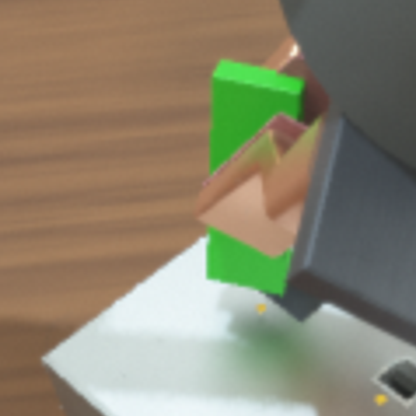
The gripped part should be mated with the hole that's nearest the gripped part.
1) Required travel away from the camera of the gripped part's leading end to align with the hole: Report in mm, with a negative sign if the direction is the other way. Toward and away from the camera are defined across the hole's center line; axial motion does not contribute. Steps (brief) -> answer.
Tip at (248, 278), hole at (285, 289)
Gap along the axis ≈ 7.8 mm
Pushed straight in, it lands at (253, 302)
Its miss has a component of 7.6 px toward the camera
Scale that way ≈ 3.66 px/mm
Offset = 7.6 / 3.66 = 2.1 mm
Answer: 2.1

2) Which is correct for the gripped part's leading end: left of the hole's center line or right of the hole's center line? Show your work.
Tip at (248, 278), hole at (285, 289)
Gap along the axis ≈ 7.8 mm
Pushed straight in, it lands at (253, 302)
Its miss has a component of 34.5 px left
Scale that way ≈ 4.8 px/mm
Offset = 34.5 / 4.8 = 7.2 mm
Answer: left

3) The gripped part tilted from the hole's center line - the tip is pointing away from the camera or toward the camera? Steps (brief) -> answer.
Tip at (248, 278)
30 mm back along its center line: (255, 158)
If it were straight, that would be at (226, 175)
The difference has a component of 15.5 px away from the camera
At about 3.76 px/mm, that's 15.5 / 3.76 = 4.1 mm
Its top leans asin(4.1 / 30) = 8° that way, so its tip points toward the camera
Answer: toward

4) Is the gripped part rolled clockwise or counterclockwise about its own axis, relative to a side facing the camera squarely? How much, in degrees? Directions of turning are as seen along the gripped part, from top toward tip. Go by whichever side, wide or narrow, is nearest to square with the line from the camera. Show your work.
Across its tip, its midline runs from (210, 271) to (286, 286)
Square to the camera, that would run from (208, 276) to (287, 281)
So it's rolled about 13° clockwise
Answer: clockwise, 13 degrees

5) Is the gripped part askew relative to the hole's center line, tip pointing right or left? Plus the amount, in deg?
left, 11 degrees

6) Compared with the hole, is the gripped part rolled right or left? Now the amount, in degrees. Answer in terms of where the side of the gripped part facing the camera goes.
right, 33 degrees

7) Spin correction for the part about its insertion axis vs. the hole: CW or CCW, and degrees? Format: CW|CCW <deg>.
CW 33
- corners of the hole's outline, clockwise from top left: (241, 278), (270, 256), (329, 300), (301, 323)
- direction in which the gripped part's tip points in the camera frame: [-0.13, 0.74, 0.66]
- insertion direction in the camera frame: [0.03, 0.62, 0.79]
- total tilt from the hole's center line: 14 degrees
